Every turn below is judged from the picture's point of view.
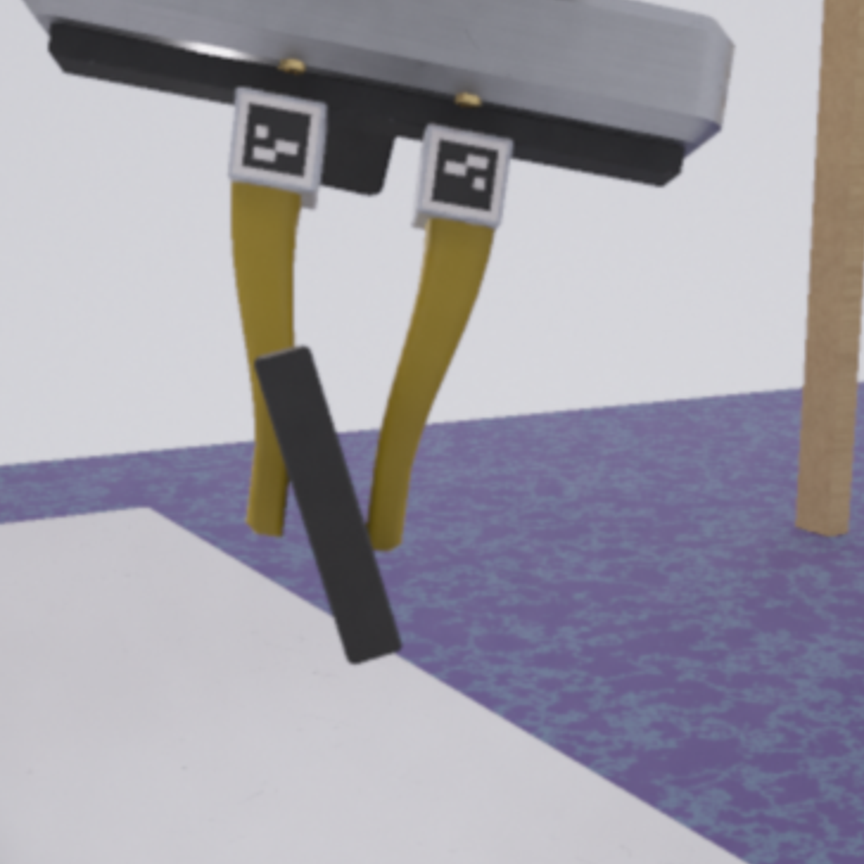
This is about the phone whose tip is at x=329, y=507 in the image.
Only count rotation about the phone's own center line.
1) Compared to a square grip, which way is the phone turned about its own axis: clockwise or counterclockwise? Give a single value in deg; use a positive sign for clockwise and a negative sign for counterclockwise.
-24
